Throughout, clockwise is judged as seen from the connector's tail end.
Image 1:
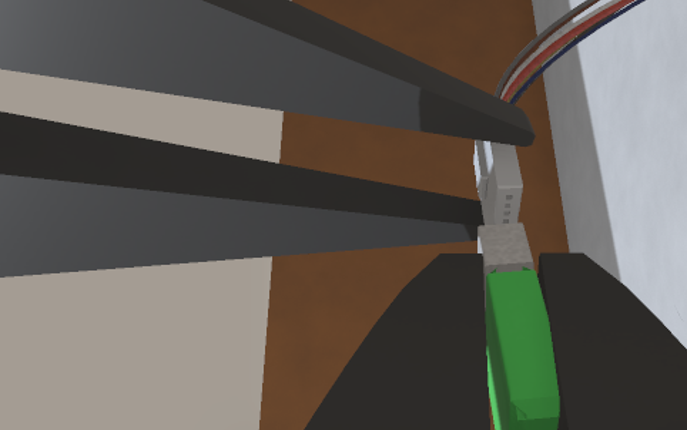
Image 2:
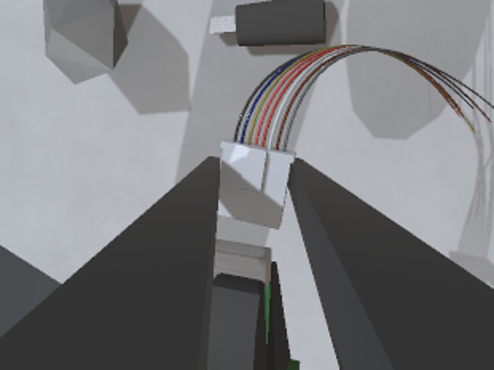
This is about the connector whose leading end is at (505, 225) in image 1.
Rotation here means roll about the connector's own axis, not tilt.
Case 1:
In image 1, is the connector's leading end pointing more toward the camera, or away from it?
Toward

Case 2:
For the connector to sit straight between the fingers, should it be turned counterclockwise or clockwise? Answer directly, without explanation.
Counterclockwise

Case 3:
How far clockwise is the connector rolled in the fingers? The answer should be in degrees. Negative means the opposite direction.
14
